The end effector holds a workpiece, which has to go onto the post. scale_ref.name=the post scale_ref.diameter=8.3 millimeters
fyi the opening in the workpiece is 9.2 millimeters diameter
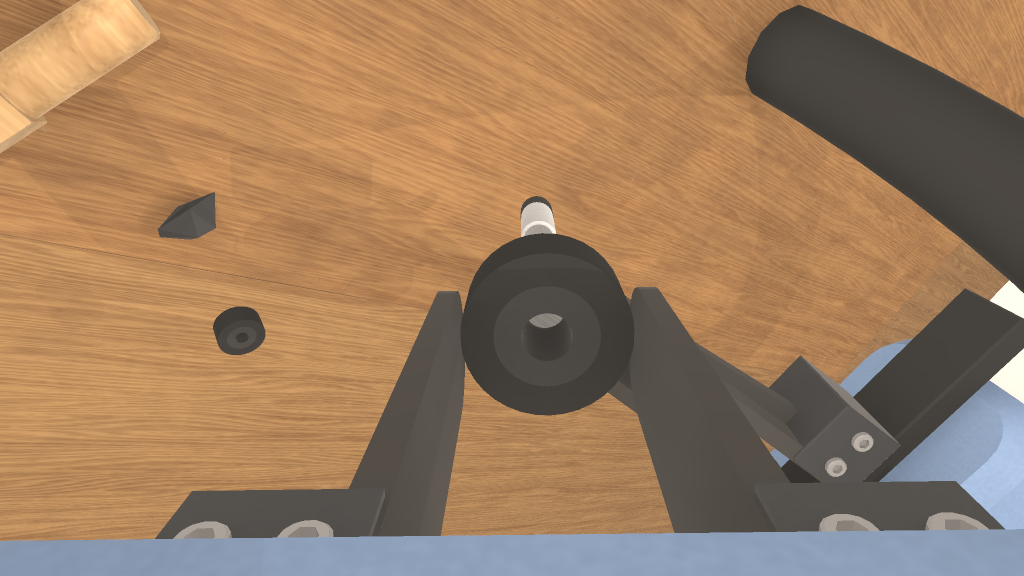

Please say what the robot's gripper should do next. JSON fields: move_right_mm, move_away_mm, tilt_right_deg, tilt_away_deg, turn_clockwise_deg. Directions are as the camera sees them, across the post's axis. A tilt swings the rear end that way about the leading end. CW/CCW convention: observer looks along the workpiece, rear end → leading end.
{"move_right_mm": 0.1, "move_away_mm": 0.2, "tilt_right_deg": 0, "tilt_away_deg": 0, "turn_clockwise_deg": 0}
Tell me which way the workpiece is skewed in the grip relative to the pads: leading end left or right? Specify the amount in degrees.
0°
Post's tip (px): (545, 308)
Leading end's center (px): (544, 308)
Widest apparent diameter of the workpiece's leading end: 155 px
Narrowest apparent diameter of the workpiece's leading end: 145 px
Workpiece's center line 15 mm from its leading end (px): (547, 336)
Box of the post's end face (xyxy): [524, 289, 565, 327]
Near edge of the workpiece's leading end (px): (538, 232)
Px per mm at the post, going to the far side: 4.7
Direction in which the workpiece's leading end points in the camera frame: [0.02, -0.31, 0.95]
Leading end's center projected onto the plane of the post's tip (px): (544, 307)
